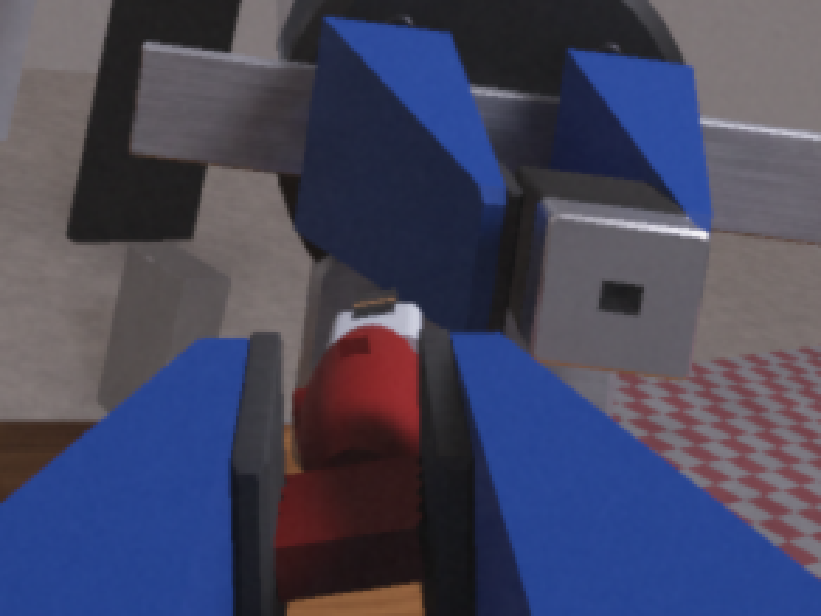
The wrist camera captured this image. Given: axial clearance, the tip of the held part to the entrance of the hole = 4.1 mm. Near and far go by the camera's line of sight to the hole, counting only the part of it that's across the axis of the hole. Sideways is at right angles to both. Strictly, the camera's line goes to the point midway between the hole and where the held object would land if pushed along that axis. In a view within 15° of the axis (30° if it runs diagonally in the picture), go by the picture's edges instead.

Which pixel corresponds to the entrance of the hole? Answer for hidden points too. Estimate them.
[620, 298]
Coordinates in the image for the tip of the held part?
[378, 305]
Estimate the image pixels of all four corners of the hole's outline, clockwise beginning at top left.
[602, 280], [644, 285], [639, 316], [597, 310]
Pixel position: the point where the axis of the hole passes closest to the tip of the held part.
[630, 311]
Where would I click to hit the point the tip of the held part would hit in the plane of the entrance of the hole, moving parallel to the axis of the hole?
[377, 292]
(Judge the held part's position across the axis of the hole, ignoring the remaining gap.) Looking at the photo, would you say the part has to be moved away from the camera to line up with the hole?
Yes
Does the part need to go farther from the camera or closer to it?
Farther from the camera, by 9.8 mm.
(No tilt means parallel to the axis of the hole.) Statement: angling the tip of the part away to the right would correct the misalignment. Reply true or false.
false
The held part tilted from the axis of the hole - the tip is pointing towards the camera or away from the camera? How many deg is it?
5° away
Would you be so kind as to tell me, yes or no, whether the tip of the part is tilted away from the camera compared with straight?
Yes
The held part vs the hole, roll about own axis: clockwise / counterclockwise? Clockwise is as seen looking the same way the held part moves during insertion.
counterclockwise
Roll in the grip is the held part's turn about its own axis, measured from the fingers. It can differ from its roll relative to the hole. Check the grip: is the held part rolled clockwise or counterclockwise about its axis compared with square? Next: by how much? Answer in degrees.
8° counterclockwise
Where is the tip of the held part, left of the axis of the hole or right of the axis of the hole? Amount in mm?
20.0 mm left
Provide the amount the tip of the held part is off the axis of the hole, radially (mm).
22.3
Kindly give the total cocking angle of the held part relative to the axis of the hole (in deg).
5
